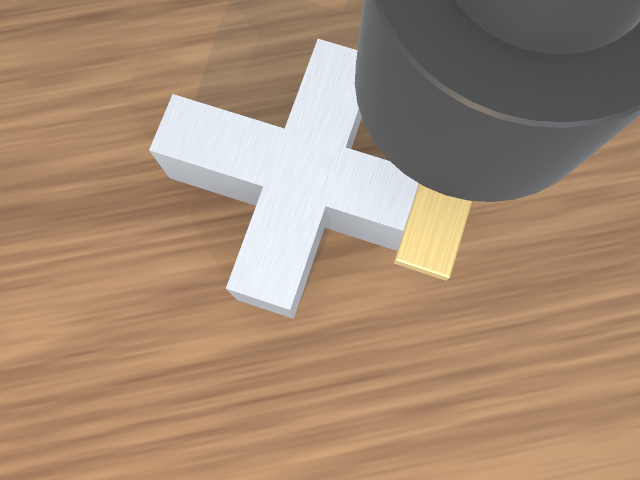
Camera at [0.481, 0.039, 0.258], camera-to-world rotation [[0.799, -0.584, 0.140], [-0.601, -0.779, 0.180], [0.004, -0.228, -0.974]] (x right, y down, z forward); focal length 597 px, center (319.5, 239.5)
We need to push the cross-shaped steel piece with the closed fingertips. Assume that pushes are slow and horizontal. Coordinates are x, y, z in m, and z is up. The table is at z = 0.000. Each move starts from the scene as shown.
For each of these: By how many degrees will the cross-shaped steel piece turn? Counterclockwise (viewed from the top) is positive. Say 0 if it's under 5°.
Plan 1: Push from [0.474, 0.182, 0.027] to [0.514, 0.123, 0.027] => 0
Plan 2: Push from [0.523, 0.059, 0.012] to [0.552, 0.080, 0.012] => 23
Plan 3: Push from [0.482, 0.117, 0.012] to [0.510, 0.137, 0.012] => -22
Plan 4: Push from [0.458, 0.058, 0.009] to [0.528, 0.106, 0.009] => 0
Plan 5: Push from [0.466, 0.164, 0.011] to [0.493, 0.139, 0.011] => 0
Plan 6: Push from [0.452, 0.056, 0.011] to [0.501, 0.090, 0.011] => 0
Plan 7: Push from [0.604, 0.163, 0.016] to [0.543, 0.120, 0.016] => 0
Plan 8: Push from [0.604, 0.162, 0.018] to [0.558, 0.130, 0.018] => 0
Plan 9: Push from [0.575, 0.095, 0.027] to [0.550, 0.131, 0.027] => 25
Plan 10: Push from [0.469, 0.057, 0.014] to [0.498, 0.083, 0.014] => 0
